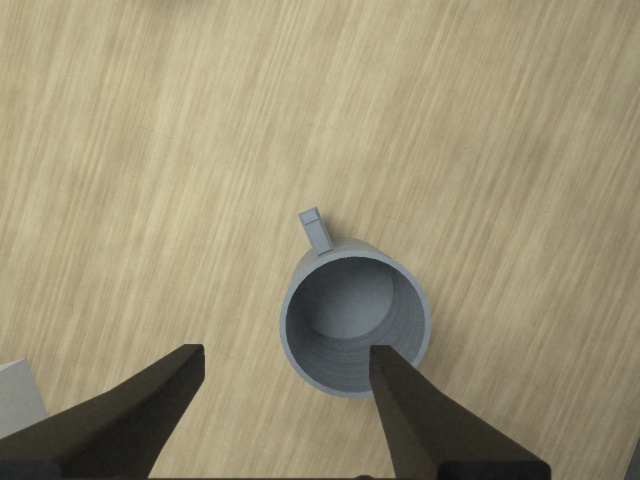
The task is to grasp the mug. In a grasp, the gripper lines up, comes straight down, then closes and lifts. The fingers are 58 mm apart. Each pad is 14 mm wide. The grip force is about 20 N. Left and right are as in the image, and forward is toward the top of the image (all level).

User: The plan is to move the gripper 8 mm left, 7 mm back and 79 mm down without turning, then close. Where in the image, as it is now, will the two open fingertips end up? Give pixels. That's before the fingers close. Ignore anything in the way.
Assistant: (234, 314) and (334, 314)

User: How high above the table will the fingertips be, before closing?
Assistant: 81 mm

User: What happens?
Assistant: It's held firmly, and lifts cleanly.
